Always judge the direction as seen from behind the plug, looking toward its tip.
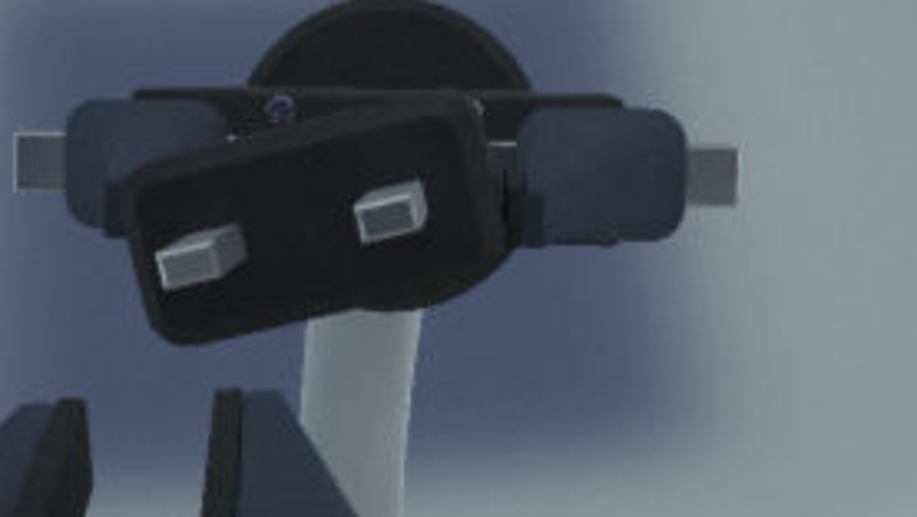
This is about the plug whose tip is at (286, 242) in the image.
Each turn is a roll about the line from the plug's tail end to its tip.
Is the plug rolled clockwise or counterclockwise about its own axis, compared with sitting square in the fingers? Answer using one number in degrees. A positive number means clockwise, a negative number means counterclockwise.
15
